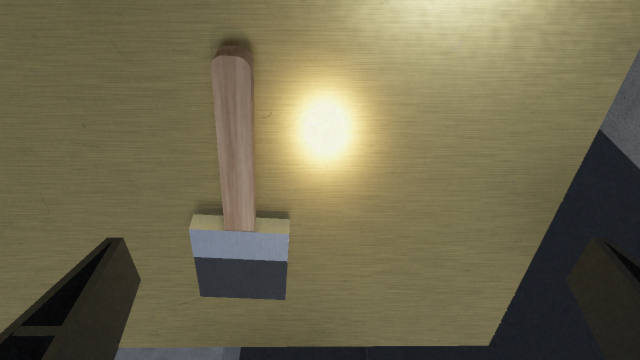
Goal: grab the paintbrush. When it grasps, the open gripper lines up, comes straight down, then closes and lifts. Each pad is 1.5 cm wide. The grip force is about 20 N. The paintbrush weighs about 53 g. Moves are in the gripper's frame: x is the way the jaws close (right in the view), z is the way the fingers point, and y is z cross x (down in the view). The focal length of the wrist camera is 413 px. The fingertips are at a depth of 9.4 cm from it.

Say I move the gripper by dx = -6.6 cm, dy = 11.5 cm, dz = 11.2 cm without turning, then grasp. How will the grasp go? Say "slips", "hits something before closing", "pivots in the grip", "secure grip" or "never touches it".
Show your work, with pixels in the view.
Open fingertips: (137, 239) and (305, 239)
Their height above the table: 1.7 cm
Way in: clear.
Between the pads: nothing. They close 0.4 cm short of it.
Answer: never touches it
